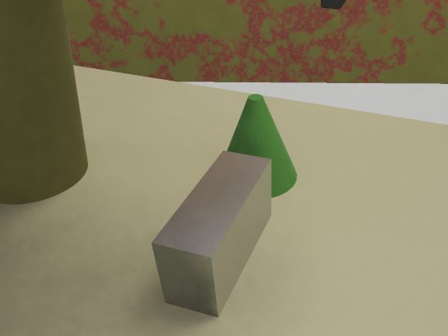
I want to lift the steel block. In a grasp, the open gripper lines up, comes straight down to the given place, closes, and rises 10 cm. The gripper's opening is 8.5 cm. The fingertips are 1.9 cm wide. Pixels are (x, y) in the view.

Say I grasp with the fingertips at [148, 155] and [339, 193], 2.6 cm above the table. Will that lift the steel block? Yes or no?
Yes
